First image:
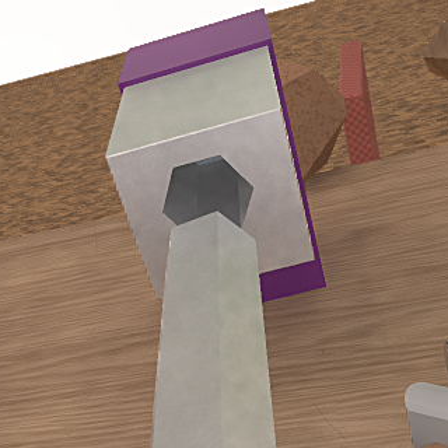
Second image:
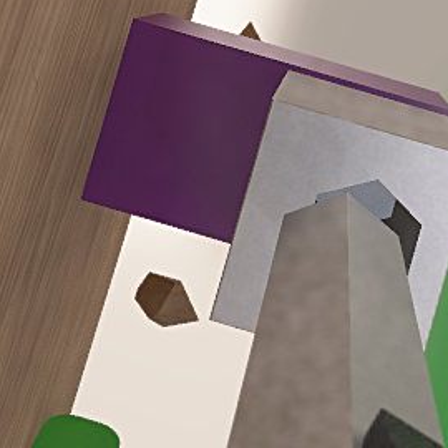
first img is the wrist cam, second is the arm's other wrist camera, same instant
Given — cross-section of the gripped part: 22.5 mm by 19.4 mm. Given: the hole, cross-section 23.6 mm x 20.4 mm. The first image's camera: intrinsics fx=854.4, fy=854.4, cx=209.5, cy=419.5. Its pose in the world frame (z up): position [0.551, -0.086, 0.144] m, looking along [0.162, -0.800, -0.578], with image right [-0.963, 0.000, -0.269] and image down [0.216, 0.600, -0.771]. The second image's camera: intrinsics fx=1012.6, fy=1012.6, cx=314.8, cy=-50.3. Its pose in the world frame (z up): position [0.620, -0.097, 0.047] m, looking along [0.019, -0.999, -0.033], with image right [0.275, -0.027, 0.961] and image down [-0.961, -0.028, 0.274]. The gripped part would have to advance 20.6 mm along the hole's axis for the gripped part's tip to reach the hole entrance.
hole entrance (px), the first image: (207, 200)
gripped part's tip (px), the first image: (210, 256)
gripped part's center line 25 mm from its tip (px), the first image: (210, 309)
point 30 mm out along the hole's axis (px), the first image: (207, 253)
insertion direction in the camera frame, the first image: [0.00, -0.60, 0.80]
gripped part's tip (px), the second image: (335, 258)
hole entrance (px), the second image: (360, 240)
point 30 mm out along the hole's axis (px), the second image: (364, 289)
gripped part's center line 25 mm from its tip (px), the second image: (334, 306)
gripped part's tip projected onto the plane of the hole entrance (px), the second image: (336, 228)
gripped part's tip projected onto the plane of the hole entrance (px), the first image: (210, 219)
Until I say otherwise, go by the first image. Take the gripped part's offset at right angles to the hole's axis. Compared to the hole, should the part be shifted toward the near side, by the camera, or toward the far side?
Toward the near side, 5.1 mm.
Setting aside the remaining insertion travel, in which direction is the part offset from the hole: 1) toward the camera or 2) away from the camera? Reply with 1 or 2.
2
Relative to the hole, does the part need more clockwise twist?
Yes.
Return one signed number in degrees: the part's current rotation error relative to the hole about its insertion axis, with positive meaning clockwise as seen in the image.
-5.9
